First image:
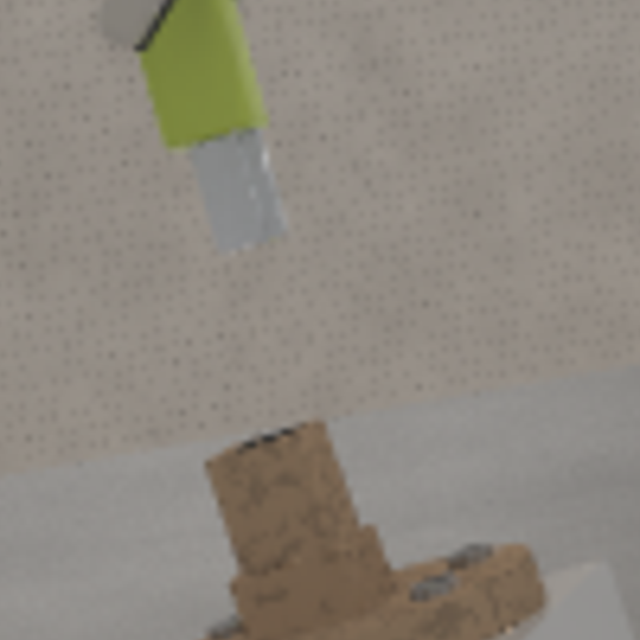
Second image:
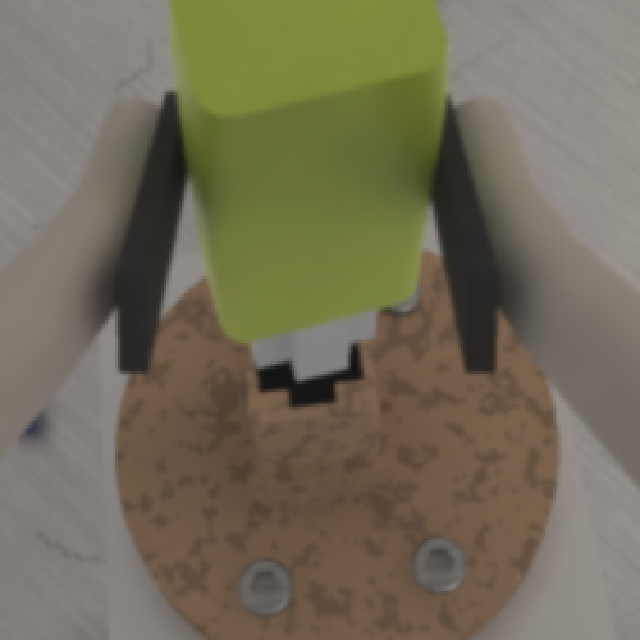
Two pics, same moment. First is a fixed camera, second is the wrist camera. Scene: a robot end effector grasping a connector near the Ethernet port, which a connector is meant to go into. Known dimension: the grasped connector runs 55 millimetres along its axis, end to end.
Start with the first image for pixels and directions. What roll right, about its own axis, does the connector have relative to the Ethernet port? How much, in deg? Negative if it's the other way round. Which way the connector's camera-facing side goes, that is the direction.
8.9

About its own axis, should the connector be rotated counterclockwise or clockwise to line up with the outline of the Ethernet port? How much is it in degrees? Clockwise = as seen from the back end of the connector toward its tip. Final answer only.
clockwise, 8.9 deg

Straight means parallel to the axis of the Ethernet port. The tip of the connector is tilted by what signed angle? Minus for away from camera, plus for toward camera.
+2.2°

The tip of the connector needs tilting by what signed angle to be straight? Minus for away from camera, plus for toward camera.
-2.2°

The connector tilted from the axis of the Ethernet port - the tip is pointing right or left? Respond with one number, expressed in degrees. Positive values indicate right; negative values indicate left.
-2.8

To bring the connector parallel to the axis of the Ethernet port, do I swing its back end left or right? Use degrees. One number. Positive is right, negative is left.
-2.8

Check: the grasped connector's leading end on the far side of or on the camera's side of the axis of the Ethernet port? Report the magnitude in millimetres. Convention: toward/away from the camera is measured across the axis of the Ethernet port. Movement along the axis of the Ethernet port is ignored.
camera's side, 1.3 mm
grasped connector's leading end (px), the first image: [248, 246]
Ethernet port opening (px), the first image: [264, 440]
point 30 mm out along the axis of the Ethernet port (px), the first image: [192, 226]
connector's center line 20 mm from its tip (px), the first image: [207, 101]
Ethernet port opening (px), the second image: [307, 357]
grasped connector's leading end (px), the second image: [307, 322]
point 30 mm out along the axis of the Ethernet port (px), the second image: [290, 241]
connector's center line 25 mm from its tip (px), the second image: [307, 211]
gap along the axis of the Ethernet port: 25.2 mm
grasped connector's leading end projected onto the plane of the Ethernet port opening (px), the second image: [319, 410]
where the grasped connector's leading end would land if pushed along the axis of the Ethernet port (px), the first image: [308, 425]
